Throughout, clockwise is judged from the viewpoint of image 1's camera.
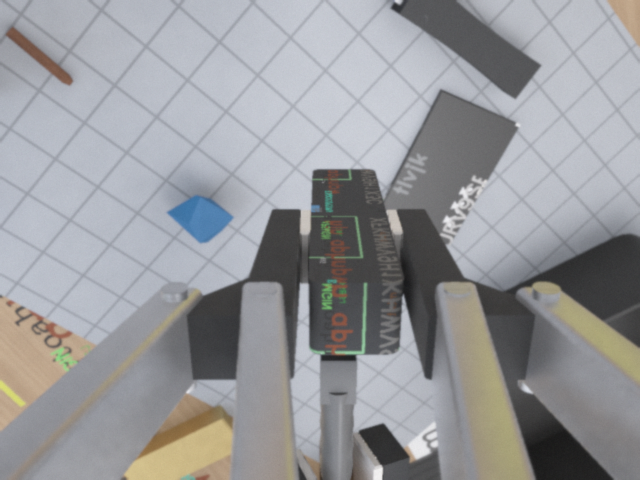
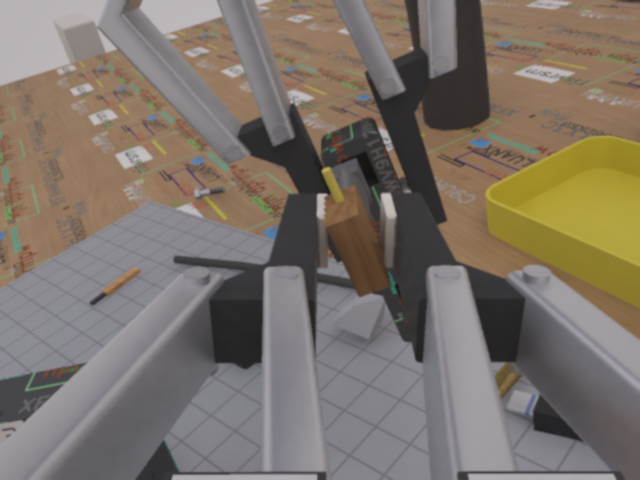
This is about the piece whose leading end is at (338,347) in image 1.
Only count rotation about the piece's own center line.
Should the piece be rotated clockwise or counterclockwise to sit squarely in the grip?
counterclockwise
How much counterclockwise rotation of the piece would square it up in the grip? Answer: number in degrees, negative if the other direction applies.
22.9
